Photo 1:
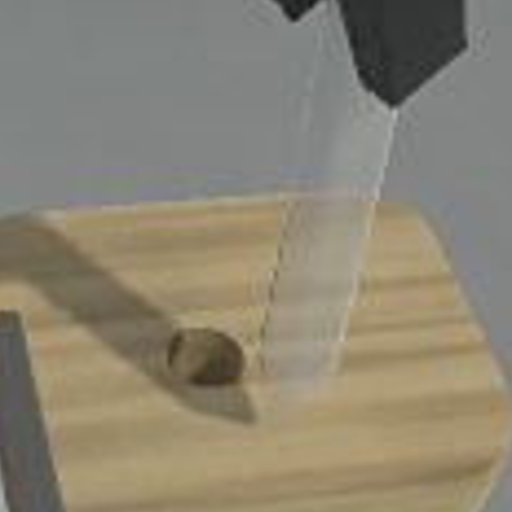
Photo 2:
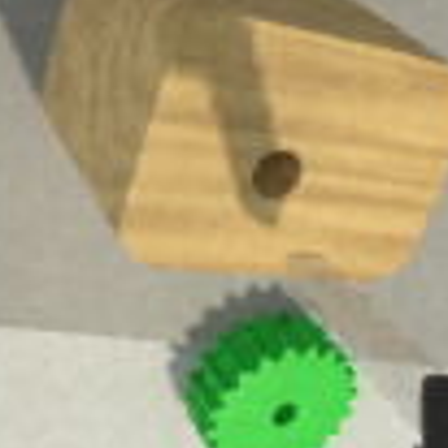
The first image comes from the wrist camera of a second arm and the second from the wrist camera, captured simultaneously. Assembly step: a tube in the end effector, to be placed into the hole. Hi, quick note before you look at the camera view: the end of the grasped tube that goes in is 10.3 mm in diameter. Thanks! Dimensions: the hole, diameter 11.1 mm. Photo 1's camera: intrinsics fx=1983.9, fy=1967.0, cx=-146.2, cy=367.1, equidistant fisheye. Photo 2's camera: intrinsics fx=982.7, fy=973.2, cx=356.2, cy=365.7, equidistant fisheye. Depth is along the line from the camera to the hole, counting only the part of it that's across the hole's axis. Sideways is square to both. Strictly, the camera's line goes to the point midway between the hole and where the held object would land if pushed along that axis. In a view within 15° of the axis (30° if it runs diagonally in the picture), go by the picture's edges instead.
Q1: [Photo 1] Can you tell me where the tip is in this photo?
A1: (285, 406)
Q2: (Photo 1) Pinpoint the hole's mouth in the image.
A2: (206, 357)
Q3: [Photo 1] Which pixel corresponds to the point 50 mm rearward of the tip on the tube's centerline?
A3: (353, 102)
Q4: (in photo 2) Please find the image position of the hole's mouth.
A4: (277, 174)
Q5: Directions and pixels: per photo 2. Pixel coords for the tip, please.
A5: (289, 256)
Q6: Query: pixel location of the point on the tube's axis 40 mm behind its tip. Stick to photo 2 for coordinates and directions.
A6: (388, 357)
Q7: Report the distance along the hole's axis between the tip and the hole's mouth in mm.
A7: 6.6 mm
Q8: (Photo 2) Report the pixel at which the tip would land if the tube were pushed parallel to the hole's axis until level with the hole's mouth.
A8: (276, 240)
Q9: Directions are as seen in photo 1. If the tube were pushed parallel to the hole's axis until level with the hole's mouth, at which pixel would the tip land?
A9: (274, 438)
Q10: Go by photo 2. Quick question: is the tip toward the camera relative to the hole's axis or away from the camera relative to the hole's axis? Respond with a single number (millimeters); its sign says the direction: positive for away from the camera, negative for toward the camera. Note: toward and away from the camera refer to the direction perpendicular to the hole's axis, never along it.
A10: 13.0
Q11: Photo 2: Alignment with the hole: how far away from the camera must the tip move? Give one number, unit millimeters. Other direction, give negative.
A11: -13.0
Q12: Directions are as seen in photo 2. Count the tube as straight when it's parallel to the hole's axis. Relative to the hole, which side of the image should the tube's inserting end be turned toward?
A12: Right
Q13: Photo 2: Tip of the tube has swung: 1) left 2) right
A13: 1
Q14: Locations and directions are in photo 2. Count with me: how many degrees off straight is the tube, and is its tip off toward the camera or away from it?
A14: 4 degrees, away from the camera.
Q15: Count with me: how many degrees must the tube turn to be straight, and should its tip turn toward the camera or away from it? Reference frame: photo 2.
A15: 4 degrees, toward the camera.
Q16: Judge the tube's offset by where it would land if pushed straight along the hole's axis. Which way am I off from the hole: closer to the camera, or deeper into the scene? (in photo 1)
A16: Closer to the camera.
